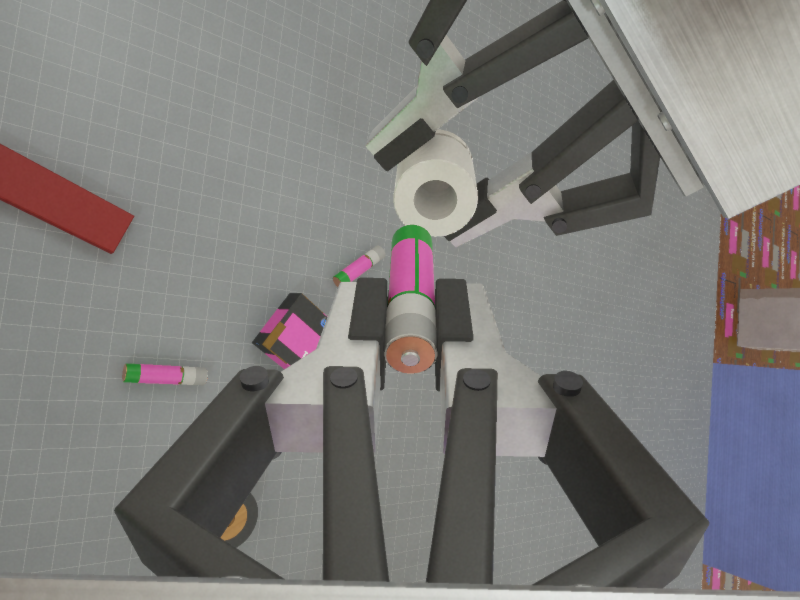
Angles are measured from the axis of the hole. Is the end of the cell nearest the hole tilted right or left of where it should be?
left

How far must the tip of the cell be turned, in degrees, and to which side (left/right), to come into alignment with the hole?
2 degrees, right

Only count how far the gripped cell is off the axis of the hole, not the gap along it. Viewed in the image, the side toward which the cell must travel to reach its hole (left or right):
Right

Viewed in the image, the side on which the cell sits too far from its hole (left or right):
Left

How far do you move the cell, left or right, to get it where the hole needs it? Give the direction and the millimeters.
6.2 mm right
